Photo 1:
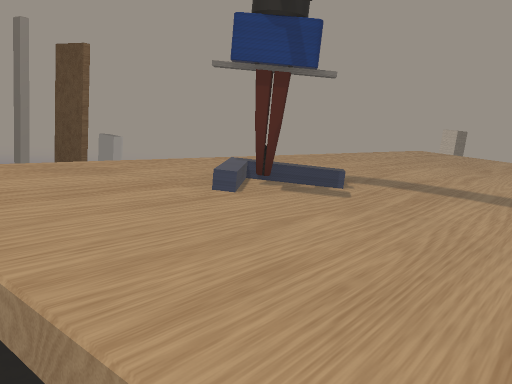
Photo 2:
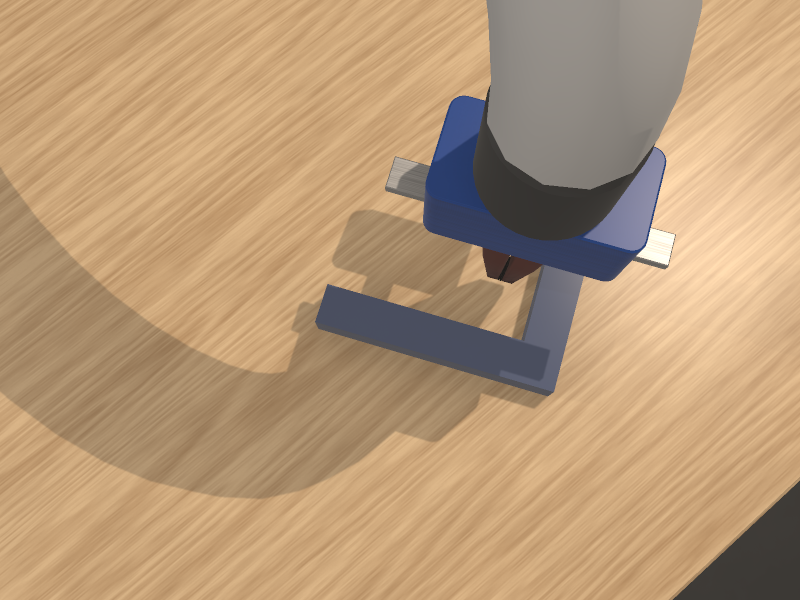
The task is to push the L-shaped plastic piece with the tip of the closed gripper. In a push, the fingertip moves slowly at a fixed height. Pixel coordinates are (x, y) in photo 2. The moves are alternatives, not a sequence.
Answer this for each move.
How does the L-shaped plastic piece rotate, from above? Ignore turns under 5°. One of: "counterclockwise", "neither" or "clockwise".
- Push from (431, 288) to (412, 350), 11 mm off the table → counterclockwise
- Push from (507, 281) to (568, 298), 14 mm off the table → clockwise
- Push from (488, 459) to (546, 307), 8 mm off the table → counterclockwise
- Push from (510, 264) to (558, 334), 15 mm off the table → clockwise
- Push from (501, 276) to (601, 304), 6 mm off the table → clockwise
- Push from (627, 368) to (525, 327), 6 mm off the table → neither
